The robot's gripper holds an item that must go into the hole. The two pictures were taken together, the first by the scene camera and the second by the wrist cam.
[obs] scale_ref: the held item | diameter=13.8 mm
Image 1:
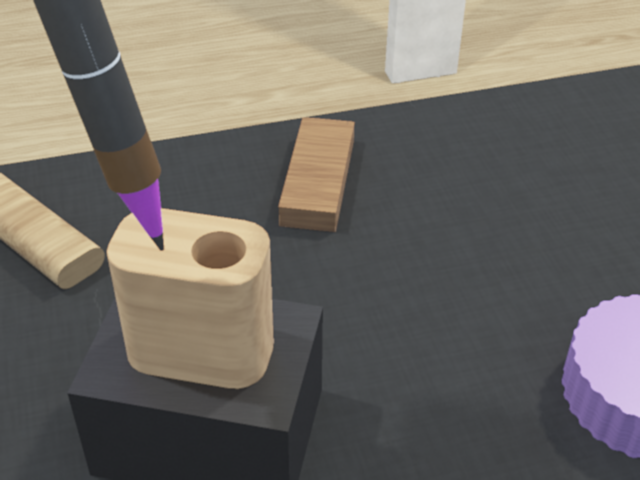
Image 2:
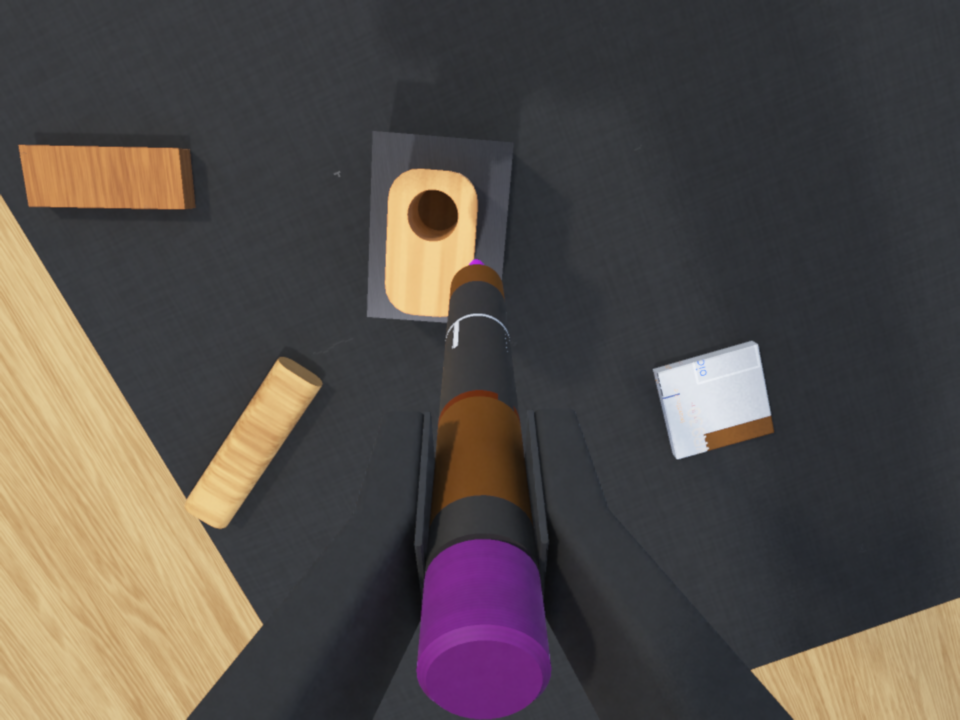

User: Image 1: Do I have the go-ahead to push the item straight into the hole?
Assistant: No. Swing the item's back end 10° to the right and 3° nearer to the camera, pivoting on its leading end. Move the item 15.5 mm to the right and 9.0 mm further from the camera. Then push it straight in.
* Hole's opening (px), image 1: (218, 249)
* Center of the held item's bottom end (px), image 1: (162, 249)
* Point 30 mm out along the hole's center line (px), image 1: (211, 167)
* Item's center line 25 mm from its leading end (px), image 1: (134, 177)
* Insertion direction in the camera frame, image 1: [-0.01, 0.73, 0.68]
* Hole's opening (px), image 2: (432, 215)
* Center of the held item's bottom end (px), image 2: (476, 259)
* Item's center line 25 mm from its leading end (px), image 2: (476, 288)
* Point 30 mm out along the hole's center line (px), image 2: (426, 222)
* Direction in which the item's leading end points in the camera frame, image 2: [-0.01, -0.44, 0.90]
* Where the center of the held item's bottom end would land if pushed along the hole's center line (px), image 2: (475, 255)
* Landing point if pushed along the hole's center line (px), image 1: (166, 278)
